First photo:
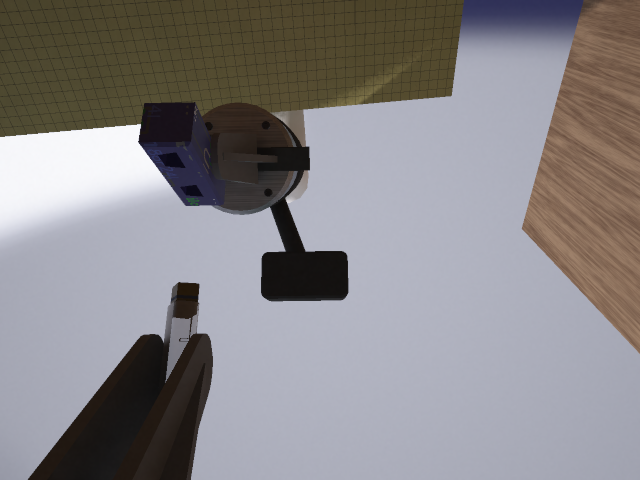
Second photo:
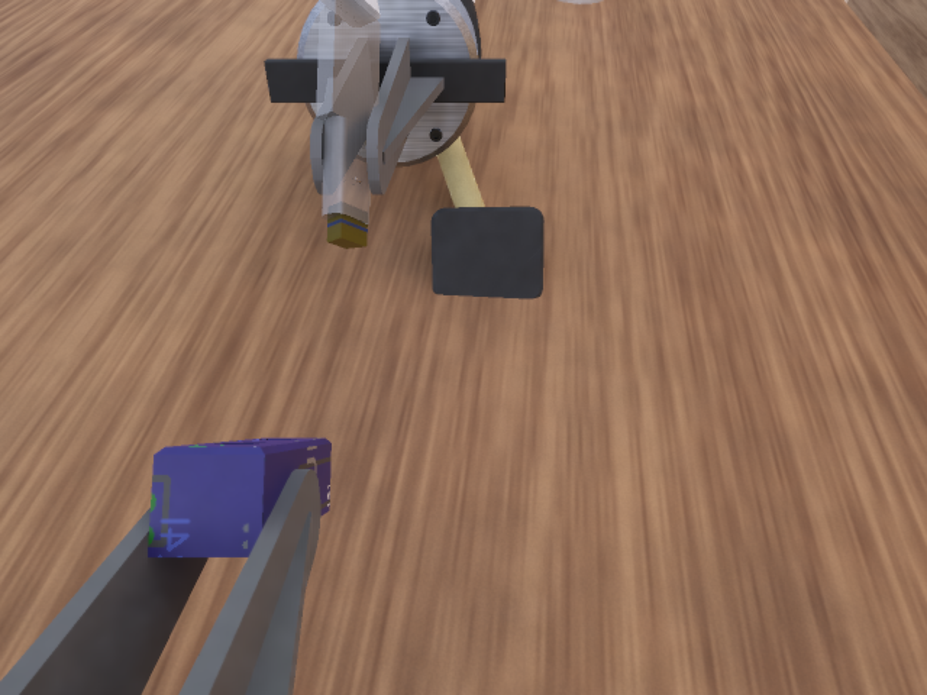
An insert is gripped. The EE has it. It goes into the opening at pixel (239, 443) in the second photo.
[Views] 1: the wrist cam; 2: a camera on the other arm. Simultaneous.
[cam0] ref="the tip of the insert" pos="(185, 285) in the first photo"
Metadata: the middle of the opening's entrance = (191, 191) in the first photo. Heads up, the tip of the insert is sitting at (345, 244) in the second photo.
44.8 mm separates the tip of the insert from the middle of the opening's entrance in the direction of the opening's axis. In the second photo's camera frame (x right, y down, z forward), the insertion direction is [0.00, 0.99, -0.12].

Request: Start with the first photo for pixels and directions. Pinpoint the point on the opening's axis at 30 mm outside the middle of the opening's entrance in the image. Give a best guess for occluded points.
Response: (183, 266)
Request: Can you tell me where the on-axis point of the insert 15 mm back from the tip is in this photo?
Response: (179, 340)
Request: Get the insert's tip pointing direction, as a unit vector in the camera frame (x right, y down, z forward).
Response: [-0.01, -0.94, 0.34]
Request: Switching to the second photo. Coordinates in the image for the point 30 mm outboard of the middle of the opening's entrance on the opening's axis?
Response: (246, 274)
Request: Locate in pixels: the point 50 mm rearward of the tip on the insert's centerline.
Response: (350, 44)
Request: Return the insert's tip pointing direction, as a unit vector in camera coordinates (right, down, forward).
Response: [0.00, 0.99, -0.12]
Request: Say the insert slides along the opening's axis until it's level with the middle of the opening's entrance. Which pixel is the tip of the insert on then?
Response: (340, 438)
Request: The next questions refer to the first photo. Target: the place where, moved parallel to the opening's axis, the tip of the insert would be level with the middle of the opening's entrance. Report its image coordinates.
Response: (199, 146)
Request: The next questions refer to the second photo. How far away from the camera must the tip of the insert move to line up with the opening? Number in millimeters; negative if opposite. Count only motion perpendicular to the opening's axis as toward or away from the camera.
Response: -26.8
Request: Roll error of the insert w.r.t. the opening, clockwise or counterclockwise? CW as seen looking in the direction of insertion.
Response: Clockwise
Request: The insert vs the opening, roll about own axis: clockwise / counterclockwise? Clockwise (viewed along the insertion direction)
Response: Clockwise
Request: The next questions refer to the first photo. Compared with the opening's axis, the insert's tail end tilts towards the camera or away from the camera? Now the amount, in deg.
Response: 0 deg
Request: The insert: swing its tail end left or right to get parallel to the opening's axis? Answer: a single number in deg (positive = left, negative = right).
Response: 0
